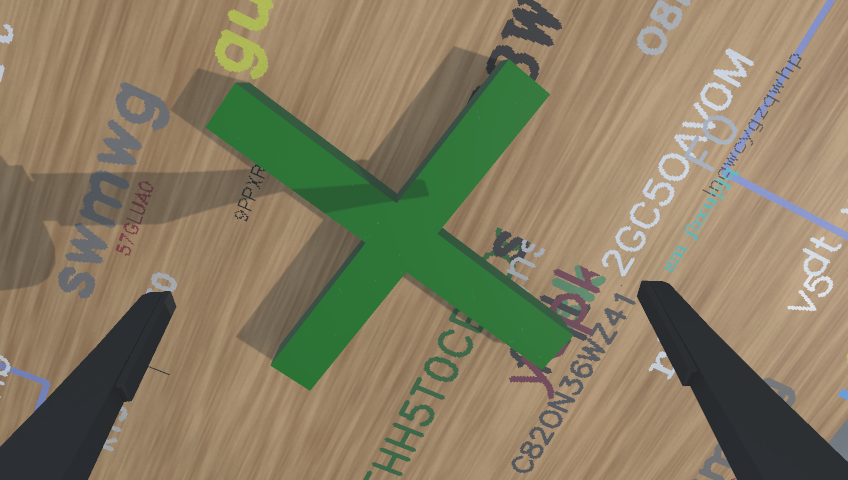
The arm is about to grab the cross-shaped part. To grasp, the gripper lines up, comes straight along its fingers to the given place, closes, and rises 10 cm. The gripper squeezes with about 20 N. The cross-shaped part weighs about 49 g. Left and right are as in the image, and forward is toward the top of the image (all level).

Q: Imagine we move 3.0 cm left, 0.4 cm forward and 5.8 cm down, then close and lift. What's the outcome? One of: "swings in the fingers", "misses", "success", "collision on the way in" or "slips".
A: success
